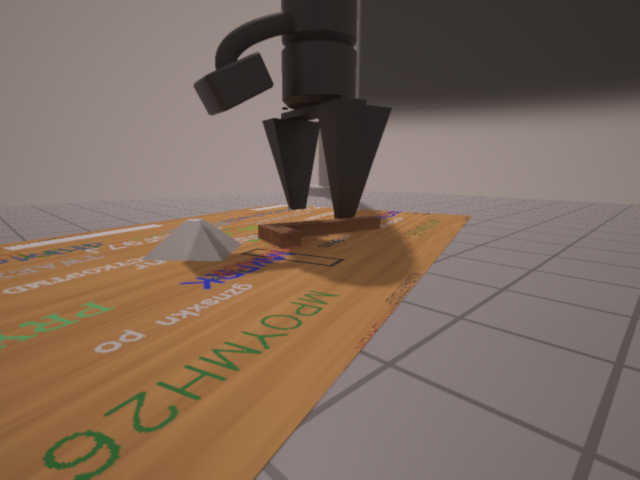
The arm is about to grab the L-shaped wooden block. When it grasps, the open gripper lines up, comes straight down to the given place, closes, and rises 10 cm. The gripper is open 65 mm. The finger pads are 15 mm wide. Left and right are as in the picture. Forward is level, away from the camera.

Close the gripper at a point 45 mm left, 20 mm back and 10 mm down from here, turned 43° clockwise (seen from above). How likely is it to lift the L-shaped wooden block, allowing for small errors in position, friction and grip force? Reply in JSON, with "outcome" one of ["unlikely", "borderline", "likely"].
{"outcome": "unlikely"}
